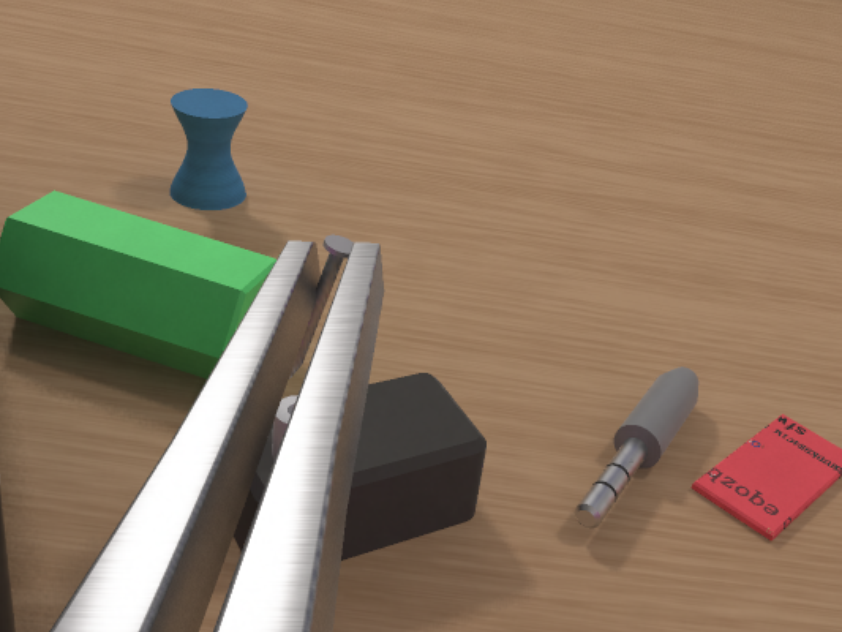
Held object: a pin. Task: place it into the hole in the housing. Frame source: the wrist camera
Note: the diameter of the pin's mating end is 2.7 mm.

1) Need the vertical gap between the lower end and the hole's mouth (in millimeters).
7.2 mm
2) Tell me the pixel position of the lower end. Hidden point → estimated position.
(288, 378)
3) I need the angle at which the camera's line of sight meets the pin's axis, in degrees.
56 degrees
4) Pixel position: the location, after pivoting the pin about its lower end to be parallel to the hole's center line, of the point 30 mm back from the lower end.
(297, 243)
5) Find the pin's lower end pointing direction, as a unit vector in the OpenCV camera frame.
[-0.42, 0.82, 0.39]
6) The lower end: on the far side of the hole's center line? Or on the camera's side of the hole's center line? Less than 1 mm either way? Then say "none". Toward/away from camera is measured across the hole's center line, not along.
none
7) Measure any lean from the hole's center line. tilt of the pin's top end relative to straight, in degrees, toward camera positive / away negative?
-2°
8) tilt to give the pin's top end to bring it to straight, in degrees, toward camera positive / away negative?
+2°
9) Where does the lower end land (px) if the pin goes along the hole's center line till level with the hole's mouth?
(287, 408)
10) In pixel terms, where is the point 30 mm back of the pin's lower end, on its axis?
(339, 248)
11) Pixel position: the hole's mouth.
(298, 410)
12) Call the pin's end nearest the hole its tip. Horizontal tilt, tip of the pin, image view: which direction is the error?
Left
